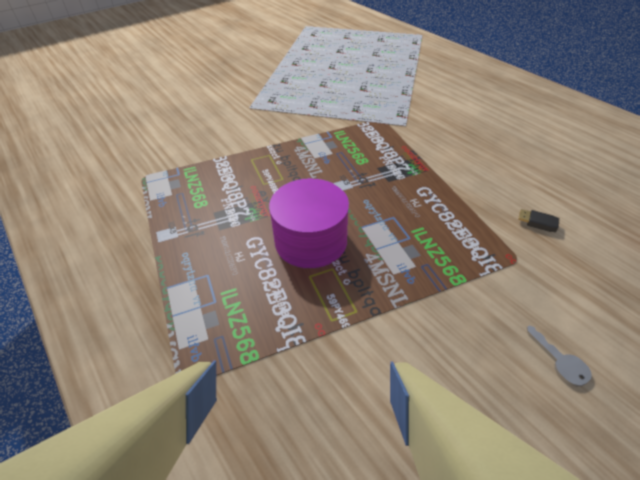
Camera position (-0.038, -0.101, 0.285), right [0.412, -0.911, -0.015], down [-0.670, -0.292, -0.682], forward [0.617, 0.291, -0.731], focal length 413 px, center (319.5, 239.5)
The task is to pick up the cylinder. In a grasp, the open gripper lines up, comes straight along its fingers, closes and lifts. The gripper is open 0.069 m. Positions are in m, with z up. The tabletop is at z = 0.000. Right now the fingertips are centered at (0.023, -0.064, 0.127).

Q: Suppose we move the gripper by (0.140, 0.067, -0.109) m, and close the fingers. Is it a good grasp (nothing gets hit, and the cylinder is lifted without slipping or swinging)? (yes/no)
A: no

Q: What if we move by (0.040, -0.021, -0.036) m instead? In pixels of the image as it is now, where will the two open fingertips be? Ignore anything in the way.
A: (310, 357) and (447, 358)

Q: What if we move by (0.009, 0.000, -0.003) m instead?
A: (230, 365) and (395, 366)

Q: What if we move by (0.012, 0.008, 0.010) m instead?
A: (211, 336) and (382, 337)

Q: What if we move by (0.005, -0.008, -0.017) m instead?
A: (246, 393) and (407, 394)
